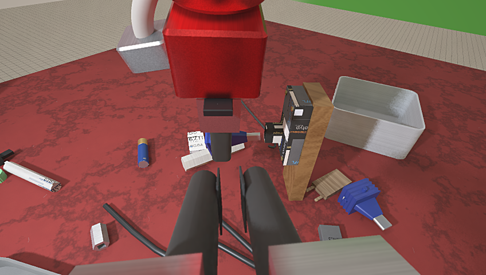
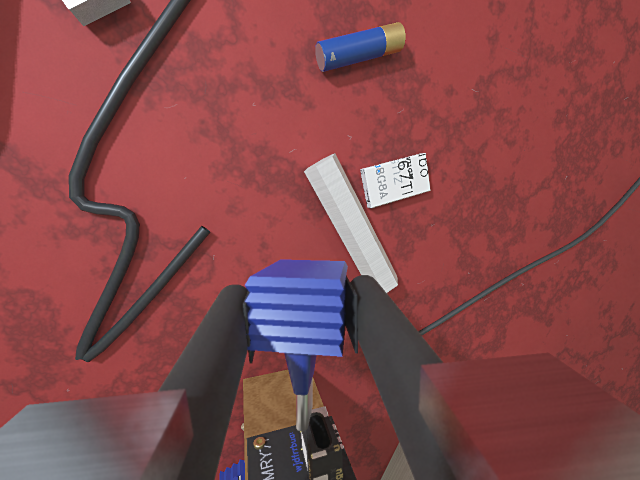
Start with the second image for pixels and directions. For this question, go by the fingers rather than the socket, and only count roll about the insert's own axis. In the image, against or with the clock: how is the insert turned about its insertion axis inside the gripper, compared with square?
with the clock
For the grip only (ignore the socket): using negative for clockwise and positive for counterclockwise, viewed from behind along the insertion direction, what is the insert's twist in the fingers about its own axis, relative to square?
-12.5°
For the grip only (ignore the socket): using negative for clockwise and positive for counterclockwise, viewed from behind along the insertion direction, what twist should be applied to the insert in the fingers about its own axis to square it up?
12.5°
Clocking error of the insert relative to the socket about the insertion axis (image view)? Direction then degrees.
CW 22.7 deg
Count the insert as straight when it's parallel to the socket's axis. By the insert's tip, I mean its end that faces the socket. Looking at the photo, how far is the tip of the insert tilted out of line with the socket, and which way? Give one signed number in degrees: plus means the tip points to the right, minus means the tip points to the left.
-3.3°
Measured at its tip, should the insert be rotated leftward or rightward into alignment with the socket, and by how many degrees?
Rightward, 3.3°
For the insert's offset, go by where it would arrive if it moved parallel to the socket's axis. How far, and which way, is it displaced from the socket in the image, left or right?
5.4 mm left
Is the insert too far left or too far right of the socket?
left
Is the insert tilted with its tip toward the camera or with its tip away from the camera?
It's tilted 7.6° with its tip toward the camera.
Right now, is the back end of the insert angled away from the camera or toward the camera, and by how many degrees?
Away from the camera, 7.6 degrees
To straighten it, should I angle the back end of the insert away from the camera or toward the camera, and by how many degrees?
Toward the camera, 7.6 degrees
